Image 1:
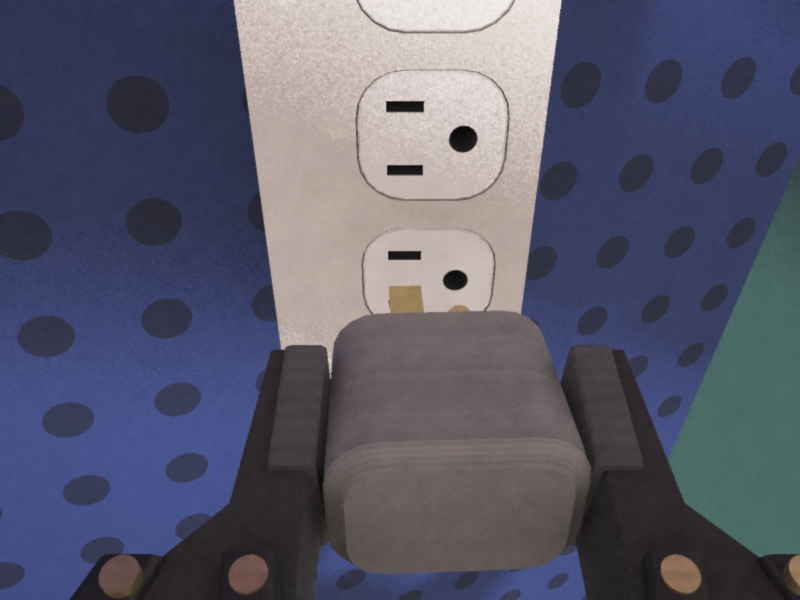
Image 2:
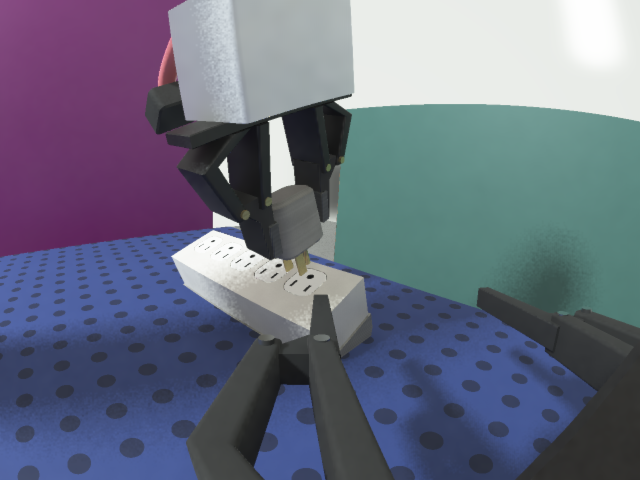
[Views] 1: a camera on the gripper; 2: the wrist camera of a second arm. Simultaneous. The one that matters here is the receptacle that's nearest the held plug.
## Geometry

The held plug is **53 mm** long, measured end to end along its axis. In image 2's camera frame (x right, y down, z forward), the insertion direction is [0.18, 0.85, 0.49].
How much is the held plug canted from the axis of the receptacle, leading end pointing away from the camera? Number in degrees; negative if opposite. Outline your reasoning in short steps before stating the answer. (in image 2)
Leading end at (301, 267)
50 mm back along its center line: (282, 198)
If it were straight, that would be at (284, 199)
The difference has a component of 2.3 px away from the camera
At about 0.58 px/mm, that's 2.3 / 0.58 = 4.0 mm
Its tail end leans asin(4.0 / 50) = 5° that way, so its leading end points toward the camera
Answer: -5
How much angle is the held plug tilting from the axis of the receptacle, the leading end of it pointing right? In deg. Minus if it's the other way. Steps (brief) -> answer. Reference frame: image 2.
Leading end at (301, 267)
50 mm back along its center line: (282, 198)
If it were straight, that would be at (284, 199)
The difference has a component of 1.0 px left
At about 1.67 px/mm, that's 1.0 / 1.67 = 0.6 mm
Its tail end leans asin(0.6 / 50) = 1° that way, so its leading end points right
Answer: 1
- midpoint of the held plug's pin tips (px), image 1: (429, 314)
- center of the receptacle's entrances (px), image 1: (428, 280)
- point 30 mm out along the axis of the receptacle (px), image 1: (433, 374)
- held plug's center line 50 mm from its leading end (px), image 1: (456, 508)
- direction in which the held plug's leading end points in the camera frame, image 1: [-0.04, -0.54, 0.84]
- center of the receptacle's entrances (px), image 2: (305, 281)
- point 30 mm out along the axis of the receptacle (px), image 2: (295, 244)
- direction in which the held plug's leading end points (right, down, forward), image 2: [0.21, 0.88, 0.43]
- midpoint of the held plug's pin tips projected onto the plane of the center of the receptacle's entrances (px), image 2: (305, 281)
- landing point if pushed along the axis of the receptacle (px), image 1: (428, 281)
